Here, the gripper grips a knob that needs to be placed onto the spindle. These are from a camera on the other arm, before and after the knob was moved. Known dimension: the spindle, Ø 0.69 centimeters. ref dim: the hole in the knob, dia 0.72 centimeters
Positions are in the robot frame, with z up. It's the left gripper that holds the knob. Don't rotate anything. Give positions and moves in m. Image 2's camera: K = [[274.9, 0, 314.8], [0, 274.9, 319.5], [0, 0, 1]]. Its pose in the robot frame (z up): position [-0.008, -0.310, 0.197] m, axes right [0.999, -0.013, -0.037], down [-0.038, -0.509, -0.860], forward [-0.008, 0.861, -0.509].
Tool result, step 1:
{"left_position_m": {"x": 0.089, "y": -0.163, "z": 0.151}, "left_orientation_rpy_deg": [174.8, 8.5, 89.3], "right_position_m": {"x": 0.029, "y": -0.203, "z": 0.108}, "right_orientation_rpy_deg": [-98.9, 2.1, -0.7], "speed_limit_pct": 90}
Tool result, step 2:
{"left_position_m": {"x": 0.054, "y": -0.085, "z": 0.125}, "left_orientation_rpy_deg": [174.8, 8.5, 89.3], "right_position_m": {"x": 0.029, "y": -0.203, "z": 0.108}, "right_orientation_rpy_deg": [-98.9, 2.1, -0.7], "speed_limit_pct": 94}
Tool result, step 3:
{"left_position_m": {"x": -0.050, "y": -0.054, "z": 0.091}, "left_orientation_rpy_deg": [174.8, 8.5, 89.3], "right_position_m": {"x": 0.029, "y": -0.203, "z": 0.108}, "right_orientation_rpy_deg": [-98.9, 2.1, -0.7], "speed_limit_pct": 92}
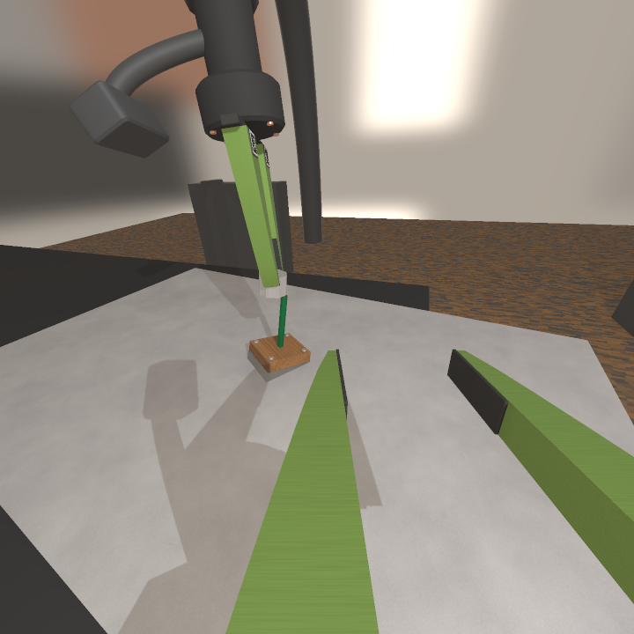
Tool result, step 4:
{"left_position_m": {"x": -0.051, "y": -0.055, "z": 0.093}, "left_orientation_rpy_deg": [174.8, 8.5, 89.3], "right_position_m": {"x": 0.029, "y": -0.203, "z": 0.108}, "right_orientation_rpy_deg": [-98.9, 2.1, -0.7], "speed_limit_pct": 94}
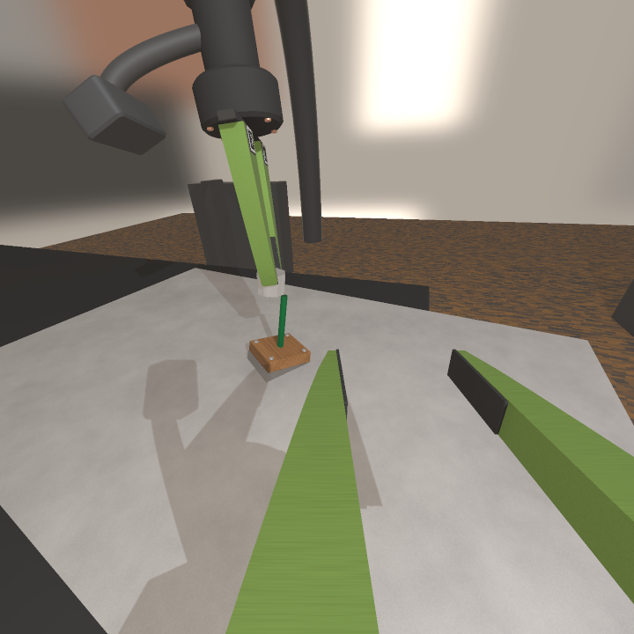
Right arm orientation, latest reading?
[-98.9, 2.1, -0.7]
